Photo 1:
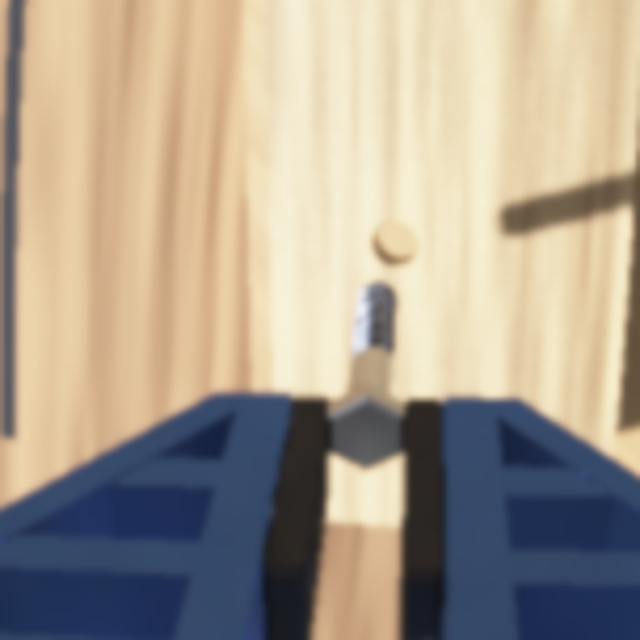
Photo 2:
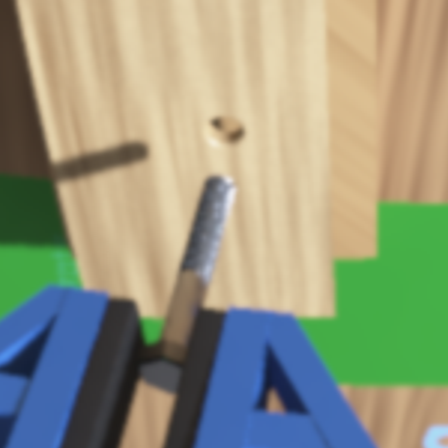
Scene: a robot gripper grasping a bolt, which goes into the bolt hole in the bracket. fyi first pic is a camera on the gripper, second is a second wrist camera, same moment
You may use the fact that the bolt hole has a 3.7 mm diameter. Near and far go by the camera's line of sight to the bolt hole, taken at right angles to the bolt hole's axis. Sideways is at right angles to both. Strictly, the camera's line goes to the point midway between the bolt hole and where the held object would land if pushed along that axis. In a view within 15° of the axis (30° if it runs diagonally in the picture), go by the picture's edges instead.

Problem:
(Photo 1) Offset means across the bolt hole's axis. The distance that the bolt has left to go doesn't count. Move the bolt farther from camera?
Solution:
No

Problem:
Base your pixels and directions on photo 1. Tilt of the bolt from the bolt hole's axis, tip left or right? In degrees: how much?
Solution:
left, 7°
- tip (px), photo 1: [377, 297]
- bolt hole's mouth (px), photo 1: [397, 243]
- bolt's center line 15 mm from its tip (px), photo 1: [370, 382]
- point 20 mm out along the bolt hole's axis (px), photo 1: [352, 342]
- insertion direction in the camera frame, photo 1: [0.13, -0.41, 0.90]
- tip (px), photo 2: [219, 185]
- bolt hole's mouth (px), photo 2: [224, 132]
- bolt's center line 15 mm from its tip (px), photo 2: [186, 306]
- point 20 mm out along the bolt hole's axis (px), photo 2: [213, 281]
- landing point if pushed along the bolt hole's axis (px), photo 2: [224, 123]
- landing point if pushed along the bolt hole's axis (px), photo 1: [396, 257]

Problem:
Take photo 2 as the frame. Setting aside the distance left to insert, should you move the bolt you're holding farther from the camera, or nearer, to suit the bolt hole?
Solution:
Farther

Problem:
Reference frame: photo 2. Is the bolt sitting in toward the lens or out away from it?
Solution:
in

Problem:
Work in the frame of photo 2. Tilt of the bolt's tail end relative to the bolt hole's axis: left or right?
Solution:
left

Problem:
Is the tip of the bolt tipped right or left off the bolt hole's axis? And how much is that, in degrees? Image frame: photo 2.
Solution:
right, 8°
